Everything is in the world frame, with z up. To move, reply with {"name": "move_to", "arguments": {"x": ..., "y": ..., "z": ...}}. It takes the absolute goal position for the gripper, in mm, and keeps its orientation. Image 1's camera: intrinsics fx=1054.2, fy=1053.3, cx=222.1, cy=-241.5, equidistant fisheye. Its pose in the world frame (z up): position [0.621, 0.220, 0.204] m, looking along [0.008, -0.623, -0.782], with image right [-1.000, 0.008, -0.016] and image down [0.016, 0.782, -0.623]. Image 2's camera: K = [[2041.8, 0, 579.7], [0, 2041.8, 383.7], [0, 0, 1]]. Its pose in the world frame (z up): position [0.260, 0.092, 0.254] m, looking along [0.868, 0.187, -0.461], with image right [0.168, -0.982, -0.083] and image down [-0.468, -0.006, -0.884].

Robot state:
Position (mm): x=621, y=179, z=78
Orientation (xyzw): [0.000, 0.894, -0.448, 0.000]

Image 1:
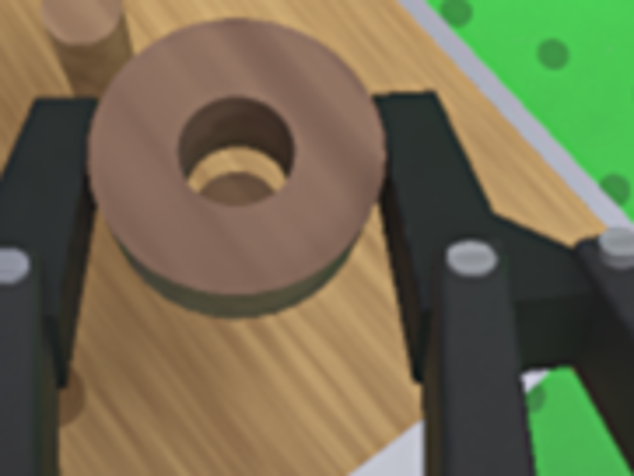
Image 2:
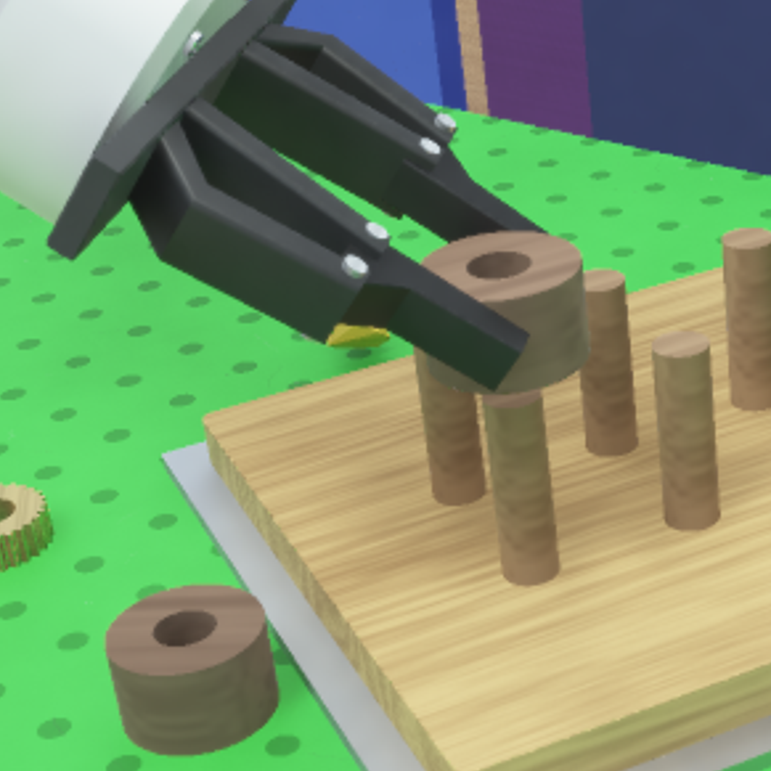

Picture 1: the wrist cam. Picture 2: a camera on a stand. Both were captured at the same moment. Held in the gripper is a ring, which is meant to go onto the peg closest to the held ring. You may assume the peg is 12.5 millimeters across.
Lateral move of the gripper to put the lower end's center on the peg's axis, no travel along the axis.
{"name": "move_to", "arguments": {"x": 621, "y": 179, "z": 78}}

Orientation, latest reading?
[0.000, 0.894, -0.448, 0.000]

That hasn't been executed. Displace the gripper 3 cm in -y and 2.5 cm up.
{"name": "move_to", "arguments": {"x": 621, "y": 149, "z": 103}}
